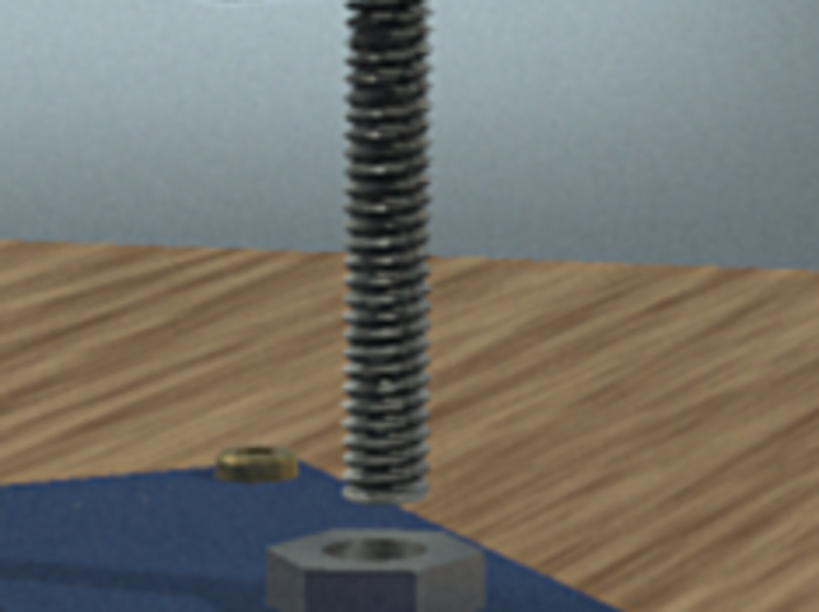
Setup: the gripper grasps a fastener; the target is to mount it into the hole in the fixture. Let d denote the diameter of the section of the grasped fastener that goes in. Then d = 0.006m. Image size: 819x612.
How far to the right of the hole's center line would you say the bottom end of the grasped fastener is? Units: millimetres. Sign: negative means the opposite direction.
0.7

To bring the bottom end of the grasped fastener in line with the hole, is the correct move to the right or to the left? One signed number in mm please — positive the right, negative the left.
-0.7
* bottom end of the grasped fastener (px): [385, 497]
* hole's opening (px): [374, 549]
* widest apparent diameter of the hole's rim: 107 px
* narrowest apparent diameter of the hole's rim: 22 px
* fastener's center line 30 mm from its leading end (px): [388, 39]
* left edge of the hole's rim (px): [321, 550]
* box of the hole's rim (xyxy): [321, 538, 428, 560]
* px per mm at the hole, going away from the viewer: 3.1
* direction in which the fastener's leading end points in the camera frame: [0.04, 0.95, 0.31]
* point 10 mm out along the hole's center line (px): [375, 401]
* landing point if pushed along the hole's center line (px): [385, 548]
